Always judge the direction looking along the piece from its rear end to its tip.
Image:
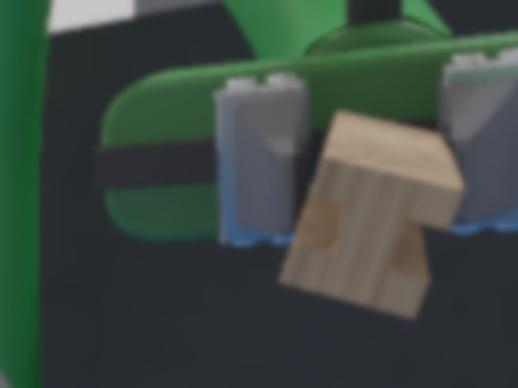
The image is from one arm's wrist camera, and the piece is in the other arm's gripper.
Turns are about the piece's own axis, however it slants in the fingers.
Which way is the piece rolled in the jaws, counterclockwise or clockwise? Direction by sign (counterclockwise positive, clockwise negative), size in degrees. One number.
19
